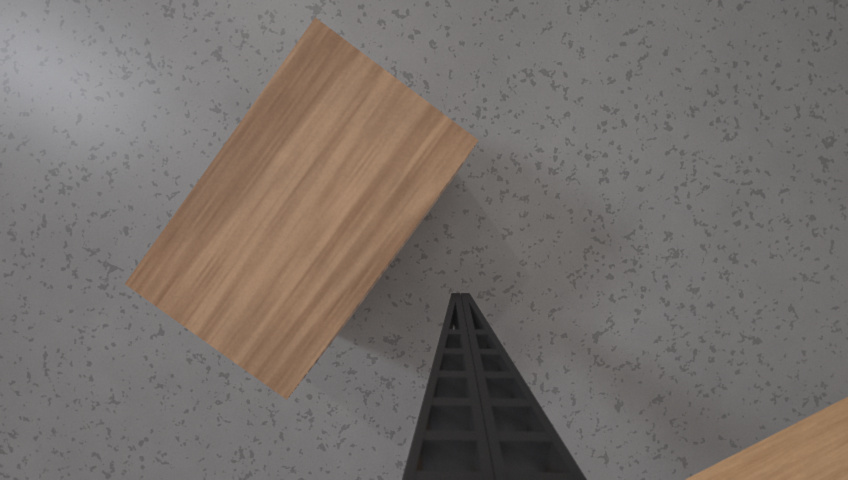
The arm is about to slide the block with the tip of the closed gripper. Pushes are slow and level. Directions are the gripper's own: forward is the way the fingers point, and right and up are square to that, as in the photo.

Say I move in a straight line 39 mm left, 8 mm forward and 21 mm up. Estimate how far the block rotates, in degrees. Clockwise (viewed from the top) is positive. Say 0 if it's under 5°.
0

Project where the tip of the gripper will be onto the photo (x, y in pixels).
[346, 235]

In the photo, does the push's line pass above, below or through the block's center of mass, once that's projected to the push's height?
Through it

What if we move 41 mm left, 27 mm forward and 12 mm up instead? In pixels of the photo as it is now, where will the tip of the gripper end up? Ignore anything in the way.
[353, 239]
